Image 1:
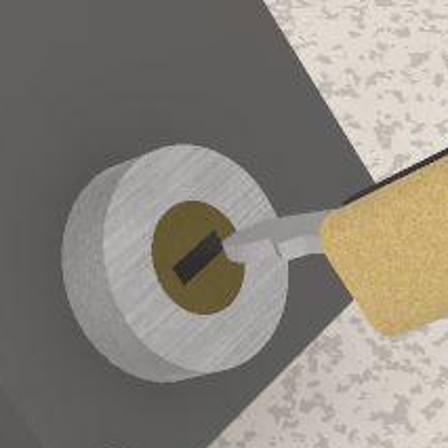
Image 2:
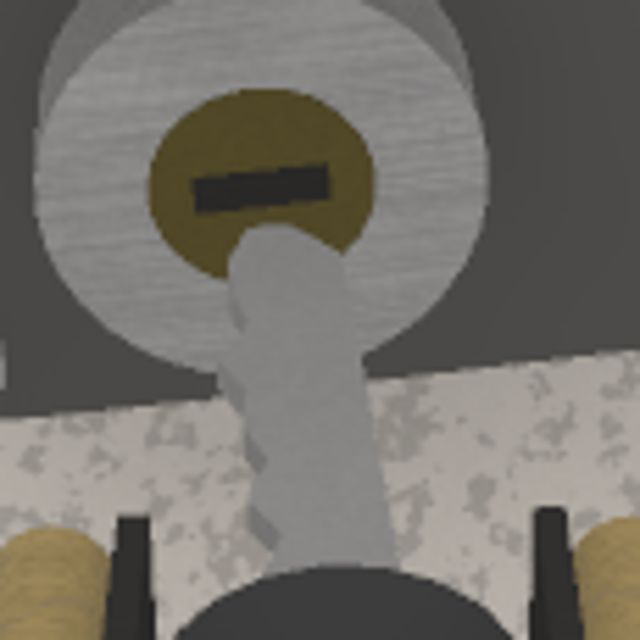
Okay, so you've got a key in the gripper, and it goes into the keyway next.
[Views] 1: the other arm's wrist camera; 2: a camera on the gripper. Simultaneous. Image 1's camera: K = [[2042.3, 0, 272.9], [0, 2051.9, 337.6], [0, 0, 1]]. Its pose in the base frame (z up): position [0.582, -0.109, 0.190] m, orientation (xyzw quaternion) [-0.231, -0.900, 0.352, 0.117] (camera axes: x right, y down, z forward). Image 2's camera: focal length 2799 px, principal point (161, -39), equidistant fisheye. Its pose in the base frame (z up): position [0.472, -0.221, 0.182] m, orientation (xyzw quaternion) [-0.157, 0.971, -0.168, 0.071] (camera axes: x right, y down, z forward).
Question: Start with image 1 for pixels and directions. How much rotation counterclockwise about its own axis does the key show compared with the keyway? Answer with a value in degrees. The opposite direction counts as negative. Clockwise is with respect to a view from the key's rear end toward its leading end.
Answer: -5

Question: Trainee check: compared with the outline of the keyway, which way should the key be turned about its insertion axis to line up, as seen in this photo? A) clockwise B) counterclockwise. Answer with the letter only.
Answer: B

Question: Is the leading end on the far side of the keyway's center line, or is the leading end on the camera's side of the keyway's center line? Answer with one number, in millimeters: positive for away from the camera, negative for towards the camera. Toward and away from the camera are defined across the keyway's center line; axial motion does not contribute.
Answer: 0

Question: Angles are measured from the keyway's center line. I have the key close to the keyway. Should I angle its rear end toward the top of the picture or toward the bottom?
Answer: Top

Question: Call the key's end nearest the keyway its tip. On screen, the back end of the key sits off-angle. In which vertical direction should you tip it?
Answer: Up

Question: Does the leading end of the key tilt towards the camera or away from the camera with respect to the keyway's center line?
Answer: towards

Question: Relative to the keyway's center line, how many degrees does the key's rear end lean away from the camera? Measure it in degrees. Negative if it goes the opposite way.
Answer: 5

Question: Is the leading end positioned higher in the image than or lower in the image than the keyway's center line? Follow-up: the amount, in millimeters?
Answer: 0 mm
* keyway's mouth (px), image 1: (199, 257)
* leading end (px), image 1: (231, 246)
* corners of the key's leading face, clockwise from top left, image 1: (221, 242), (233, 233), (240, 250), (228, 259)
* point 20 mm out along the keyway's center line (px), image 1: (304, 225)
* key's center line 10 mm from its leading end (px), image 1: (291, 237)
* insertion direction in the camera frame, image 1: [-0.62, 0.15, 0.77]
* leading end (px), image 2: (268, 241)
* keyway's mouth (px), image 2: (262, 188)
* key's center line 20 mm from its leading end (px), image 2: (304, 473)
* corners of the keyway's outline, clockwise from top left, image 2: (191, 177), (328, 162), (332, 199), (196, 214)
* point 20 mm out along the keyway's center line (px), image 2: (276, 373)
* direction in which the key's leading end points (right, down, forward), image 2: [-0.07, -0.54, 0.84]
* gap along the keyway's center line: 6 mm
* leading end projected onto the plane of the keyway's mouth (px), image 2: (264, 186)
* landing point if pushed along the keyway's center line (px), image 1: (199, 256)
